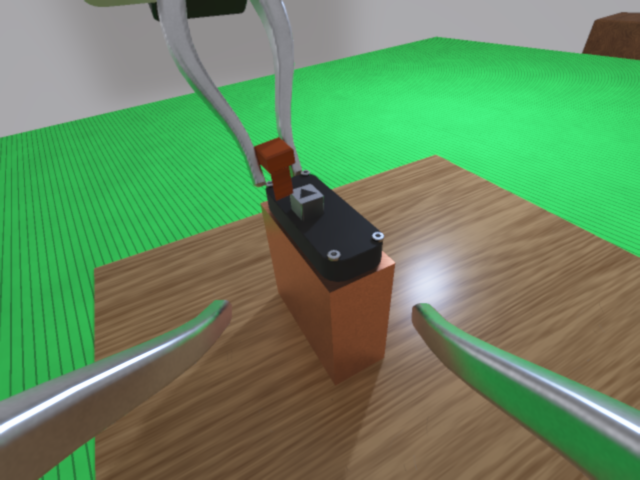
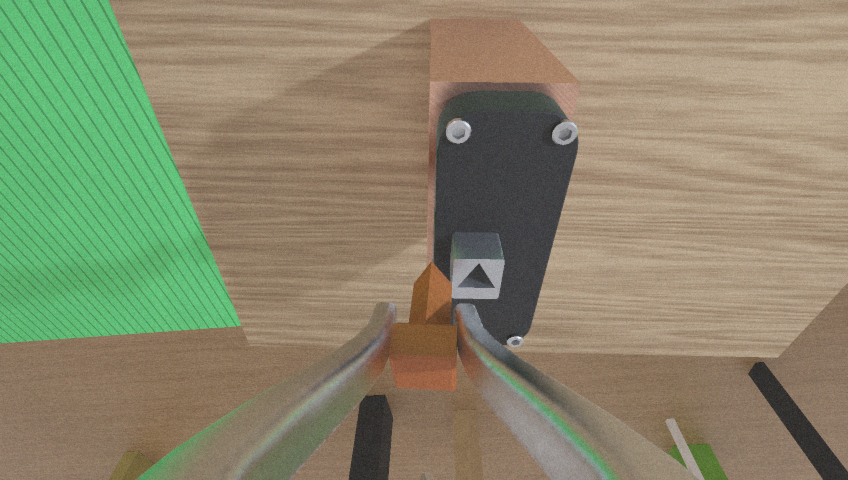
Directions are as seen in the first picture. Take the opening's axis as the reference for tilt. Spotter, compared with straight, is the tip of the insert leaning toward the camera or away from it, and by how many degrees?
Away from the camera, 7°
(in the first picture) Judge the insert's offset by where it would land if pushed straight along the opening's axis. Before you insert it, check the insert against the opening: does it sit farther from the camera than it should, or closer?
Closer
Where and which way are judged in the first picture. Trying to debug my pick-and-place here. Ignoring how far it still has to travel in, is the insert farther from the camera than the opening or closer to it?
Closer
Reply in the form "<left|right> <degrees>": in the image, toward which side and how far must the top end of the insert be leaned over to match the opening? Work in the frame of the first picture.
right 2
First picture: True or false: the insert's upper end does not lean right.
true
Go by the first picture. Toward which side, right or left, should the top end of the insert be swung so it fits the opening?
right
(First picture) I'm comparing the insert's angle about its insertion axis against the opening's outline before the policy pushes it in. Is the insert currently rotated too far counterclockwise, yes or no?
Yes.
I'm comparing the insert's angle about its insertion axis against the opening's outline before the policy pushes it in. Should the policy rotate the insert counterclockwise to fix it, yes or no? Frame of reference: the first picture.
No.
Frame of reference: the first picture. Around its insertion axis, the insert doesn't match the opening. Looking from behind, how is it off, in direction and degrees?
Counter-clockwise by 3°
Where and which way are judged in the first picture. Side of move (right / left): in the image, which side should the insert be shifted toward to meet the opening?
Right
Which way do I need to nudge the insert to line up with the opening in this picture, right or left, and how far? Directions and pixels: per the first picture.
Right, 14.2 mm
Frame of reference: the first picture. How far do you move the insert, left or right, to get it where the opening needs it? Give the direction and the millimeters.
14.2 mm right
